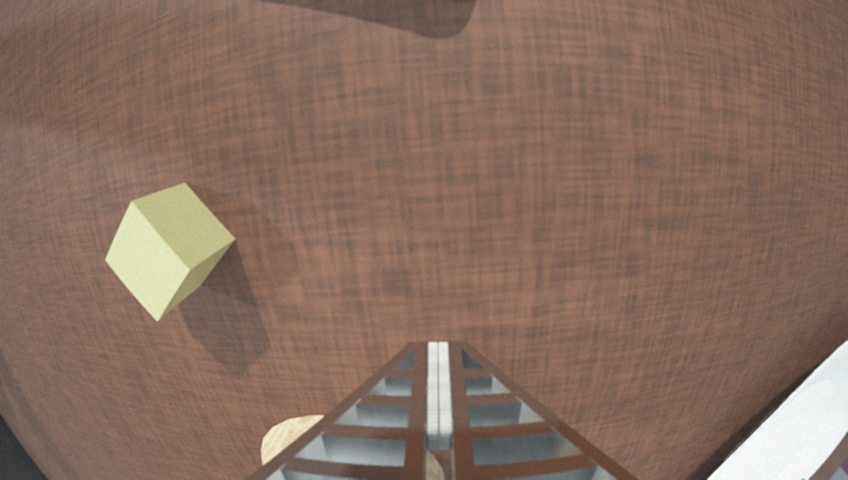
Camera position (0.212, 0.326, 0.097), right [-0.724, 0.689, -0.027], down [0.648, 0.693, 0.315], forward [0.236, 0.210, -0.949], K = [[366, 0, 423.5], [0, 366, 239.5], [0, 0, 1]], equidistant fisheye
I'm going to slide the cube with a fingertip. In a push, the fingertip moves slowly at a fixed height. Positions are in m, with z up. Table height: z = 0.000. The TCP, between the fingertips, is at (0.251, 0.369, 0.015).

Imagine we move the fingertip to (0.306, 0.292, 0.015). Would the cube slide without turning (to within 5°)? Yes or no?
No
